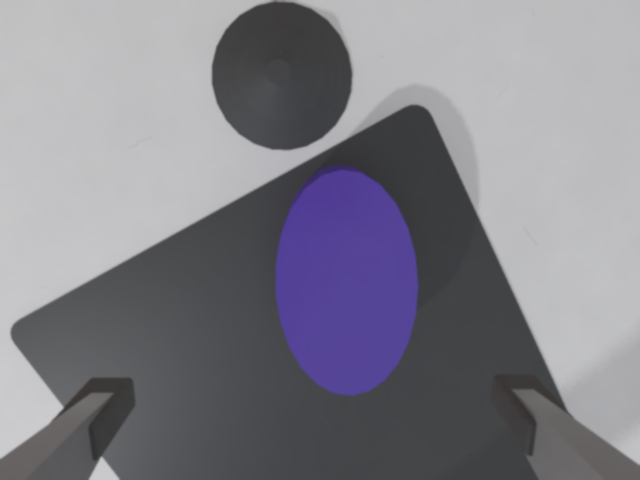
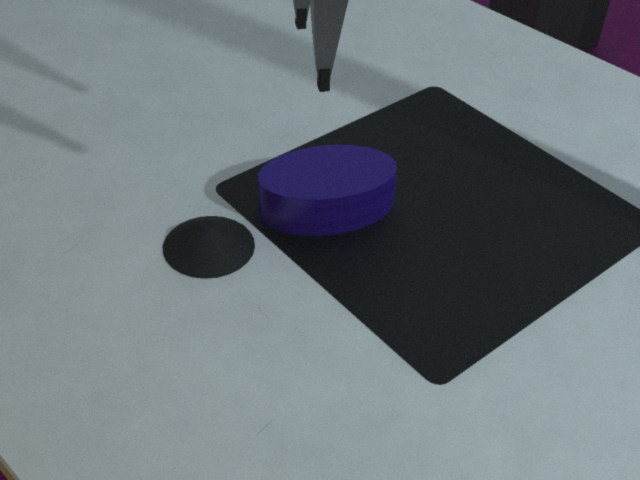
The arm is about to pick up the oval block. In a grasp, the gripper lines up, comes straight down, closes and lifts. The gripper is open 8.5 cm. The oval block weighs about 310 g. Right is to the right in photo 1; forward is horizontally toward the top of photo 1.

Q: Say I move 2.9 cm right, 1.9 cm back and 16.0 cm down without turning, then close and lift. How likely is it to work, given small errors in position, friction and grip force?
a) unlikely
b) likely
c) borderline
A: a

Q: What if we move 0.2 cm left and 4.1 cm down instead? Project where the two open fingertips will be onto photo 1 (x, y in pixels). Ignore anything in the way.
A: (178, 320) and (433, 318)

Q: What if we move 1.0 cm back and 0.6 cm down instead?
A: (148, 414) and (478, 411)

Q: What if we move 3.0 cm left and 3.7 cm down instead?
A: (87, 326) and (352, 324)

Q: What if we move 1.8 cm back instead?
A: (142, 457) and (484, 453)
